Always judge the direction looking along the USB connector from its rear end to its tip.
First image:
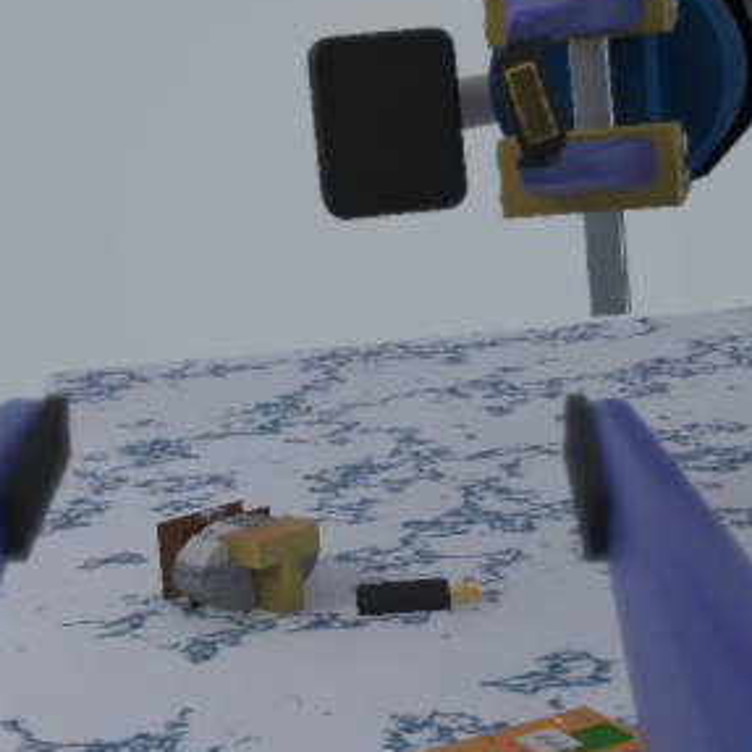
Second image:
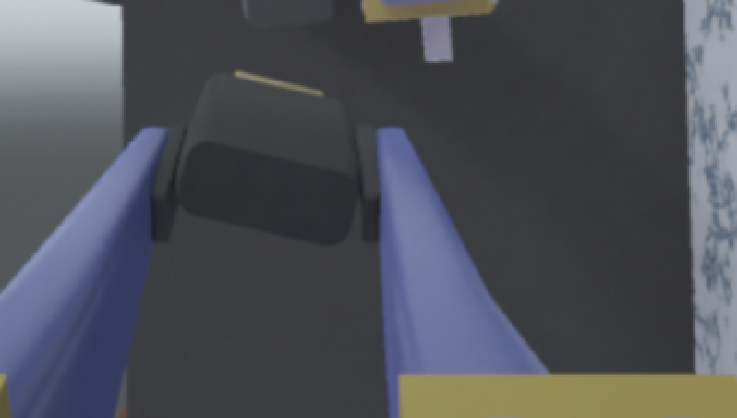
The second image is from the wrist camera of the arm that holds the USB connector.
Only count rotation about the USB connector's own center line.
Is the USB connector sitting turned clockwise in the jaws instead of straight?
Yes
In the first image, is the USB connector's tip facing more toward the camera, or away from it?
Toward
